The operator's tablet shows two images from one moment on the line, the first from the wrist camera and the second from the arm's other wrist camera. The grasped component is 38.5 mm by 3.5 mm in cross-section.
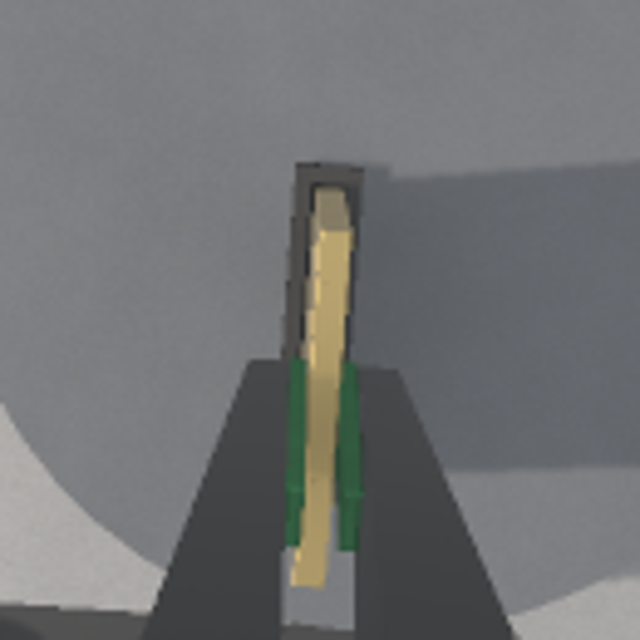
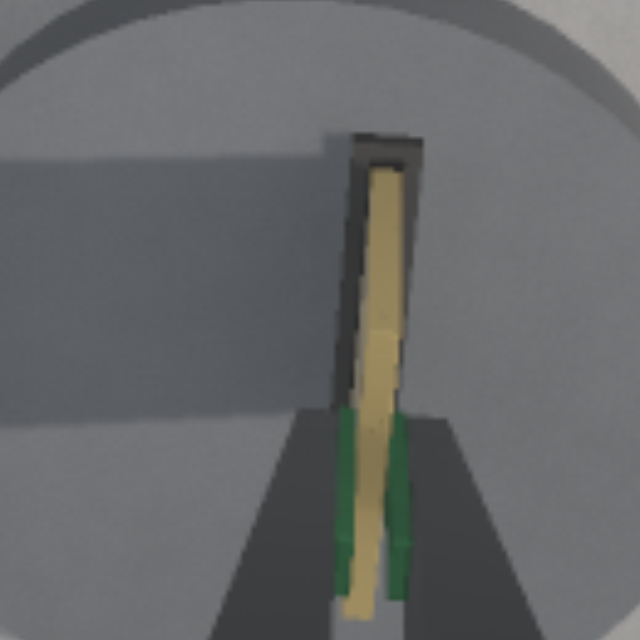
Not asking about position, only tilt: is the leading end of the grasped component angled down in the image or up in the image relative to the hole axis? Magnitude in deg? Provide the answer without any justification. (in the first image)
down, 1°
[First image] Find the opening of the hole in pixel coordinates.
(317, 335)
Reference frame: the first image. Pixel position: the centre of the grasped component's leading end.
(317, 337)
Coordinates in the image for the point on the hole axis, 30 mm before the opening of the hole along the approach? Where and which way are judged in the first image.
(320, 396)
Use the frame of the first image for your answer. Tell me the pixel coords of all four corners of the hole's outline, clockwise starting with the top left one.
(311, 182), (346, 185), (323, 487), (288, 485)
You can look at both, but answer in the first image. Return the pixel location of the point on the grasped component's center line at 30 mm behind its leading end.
(321, 397)
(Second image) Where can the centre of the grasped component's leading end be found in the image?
(374, 302)
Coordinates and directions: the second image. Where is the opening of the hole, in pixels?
(374, 296)
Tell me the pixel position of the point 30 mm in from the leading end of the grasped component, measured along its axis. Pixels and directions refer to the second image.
(370, 452)
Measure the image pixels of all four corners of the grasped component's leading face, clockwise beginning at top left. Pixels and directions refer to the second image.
(372, 168), (400, 170), (376, 426), (350, 424)
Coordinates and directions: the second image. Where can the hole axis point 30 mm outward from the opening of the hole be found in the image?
(371, 442)
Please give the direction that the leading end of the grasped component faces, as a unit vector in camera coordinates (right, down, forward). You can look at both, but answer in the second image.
[0.02, -0.41, 0.91]
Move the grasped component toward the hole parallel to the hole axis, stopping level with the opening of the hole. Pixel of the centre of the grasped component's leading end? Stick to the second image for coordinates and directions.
(374, 296)
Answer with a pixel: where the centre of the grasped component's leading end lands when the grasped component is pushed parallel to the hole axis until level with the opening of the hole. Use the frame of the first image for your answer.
(317, 335)
